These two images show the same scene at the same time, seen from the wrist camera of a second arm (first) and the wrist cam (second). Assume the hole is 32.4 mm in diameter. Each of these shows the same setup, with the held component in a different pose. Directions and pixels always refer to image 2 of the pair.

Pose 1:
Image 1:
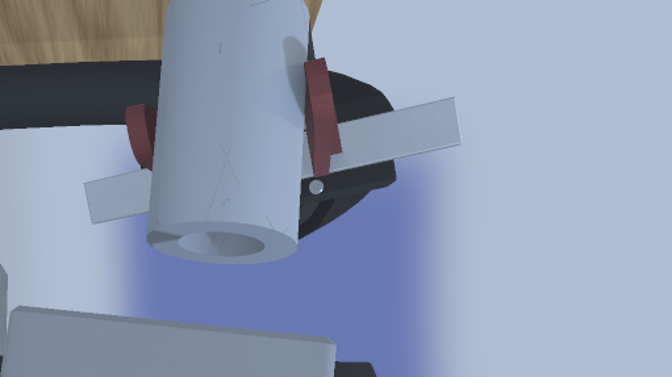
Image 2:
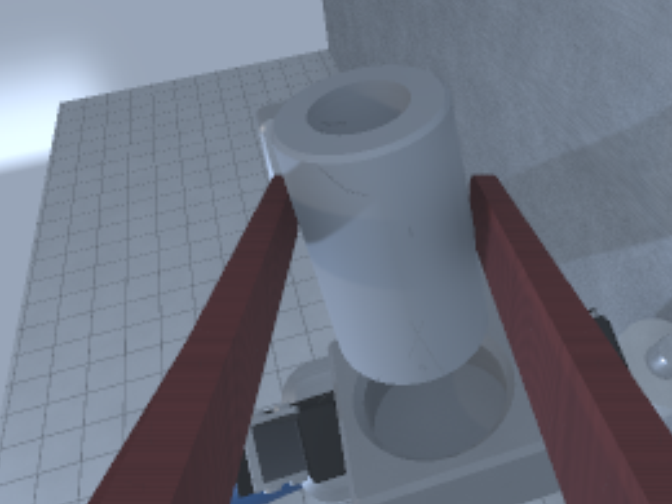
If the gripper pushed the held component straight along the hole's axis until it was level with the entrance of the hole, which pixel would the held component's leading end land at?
[432, 386]
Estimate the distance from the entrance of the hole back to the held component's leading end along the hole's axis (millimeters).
20.6

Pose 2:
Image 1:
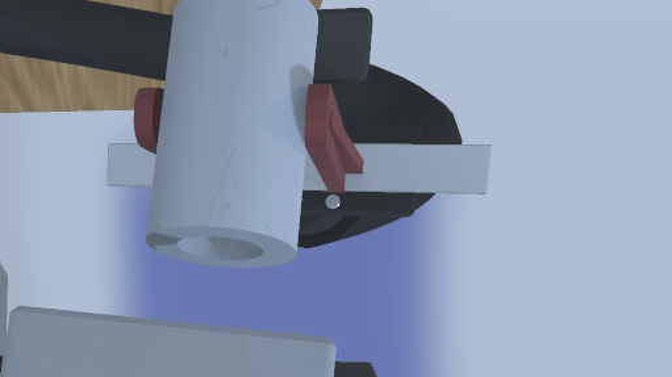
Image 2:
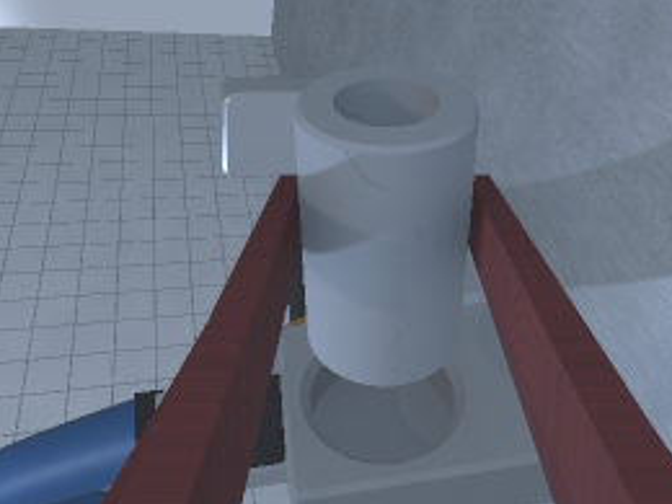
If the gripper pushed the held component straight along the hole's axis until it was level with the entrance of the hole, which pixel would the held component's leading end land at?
[382, 389]
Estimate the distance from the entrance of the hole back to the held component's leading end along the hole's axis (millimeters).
19.6

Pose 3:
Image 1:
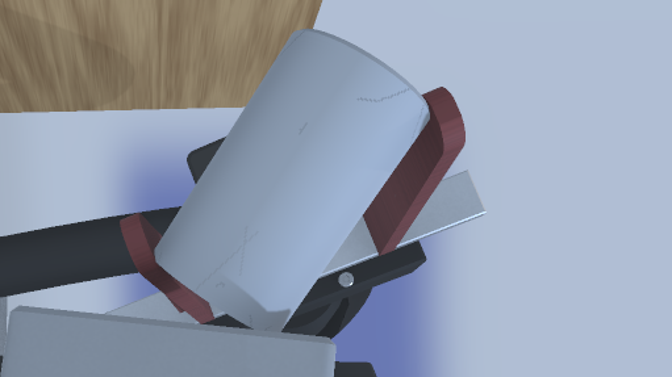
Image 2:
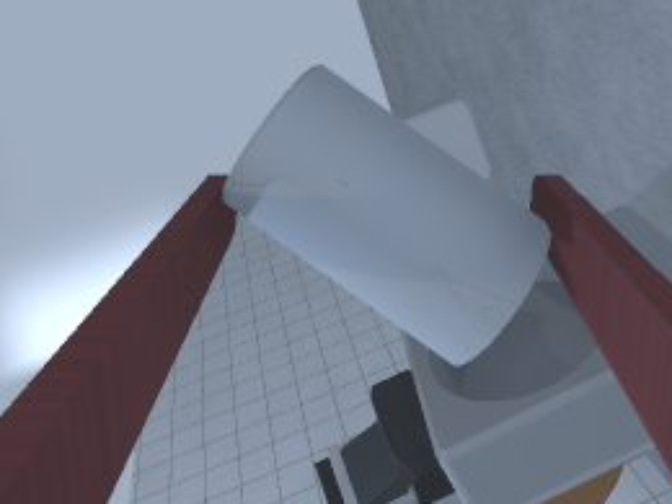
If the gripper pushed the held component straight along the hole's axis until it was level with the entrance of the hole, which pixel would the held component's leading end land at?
[519, 333]
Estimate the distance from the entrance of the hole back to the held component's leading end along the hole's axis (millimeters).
10.3

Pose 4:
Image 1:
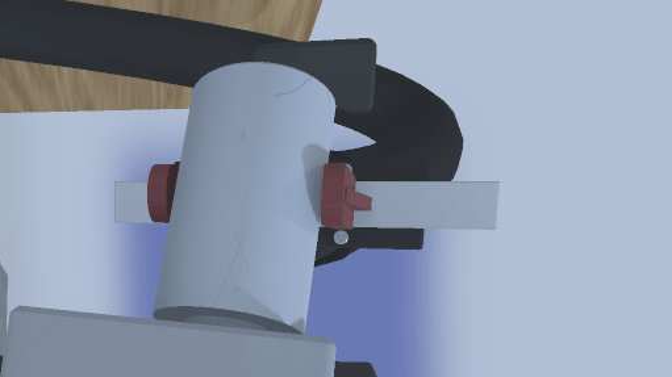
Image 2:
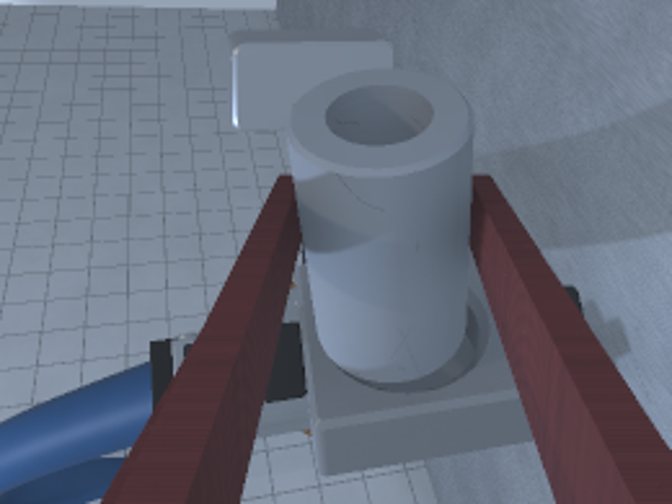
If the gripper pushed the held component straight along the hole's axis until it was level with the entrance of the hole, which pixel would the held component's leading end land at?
[391, 329]
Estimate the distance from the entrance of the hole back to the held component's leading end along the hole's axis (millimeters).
3.5

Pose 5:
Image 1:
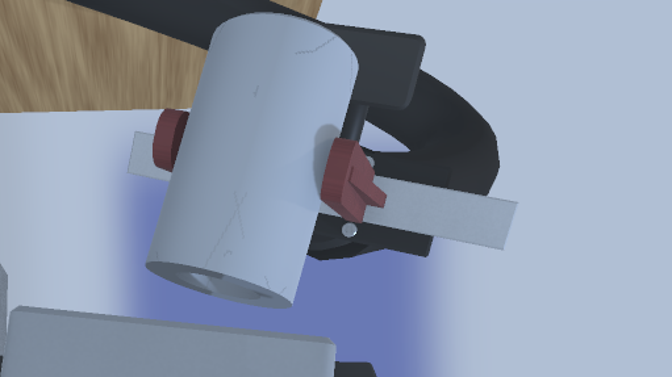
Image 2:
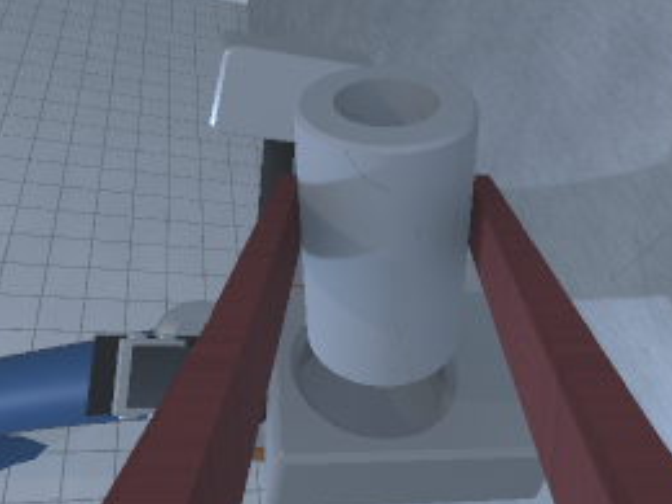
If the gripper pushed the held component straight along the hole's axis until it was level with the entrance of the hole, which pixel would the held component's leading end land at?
[373, 362]
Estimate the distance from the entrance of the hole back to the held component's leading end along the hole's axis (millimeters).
11.6
